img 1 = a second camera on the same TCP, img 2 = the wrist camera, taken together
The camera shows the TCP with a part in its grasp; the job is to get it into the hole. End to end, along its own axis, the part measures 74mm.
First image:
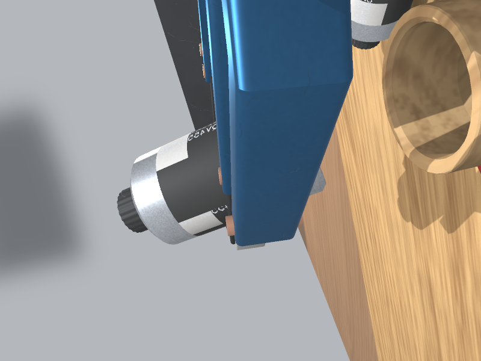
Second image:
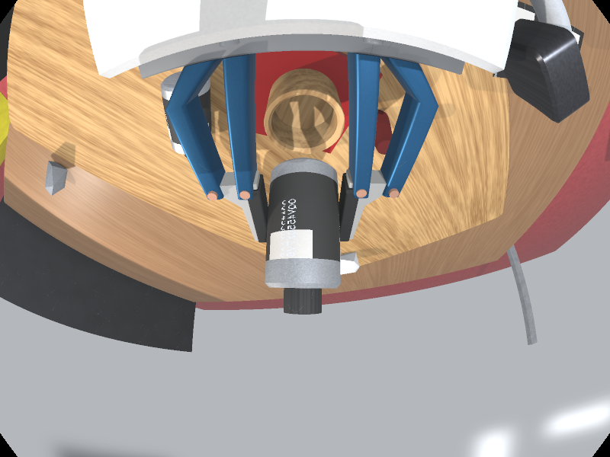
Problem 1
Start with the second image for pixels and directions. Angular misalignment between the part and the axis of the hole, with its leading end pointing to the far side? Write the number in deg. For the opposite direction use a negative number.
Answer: -15

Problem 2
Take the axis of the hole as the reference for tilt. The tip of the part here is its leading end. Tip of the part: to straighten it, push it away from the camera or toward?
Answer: Away

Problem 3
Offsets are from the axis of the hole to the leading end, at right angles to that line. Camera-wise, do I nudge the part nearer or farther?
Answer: nearer

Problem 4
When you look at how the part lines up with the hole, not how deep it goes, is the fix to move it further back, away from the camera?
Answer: No

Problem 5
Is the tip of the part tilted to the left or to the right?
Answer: The tip is tilted to the right.

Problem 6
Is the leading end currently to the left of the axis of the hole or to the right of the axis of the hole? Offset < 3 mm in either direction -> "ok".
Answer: ok

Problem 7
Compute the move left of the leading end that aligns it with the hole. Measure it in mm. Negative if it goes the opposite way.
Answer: -1.2
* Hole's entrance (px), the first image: (419, 95)
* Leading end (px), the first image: (308, 138)
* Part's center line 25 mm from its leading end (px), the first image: (243, 165)
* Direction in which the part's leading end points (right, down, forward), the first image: [0.90, -0.36, -0.25]
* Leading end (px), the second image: (304, 173)
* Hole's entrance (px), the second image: (304, 125)
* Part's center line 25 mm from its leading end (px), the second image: (303, 215)
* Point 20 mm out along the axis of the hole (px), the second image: (305, 144)
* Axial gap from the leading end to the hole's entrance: 36.1 mm
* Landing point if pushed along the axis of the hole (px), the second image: (303, 135)
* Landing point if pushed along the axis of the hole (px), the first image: (411, 113)
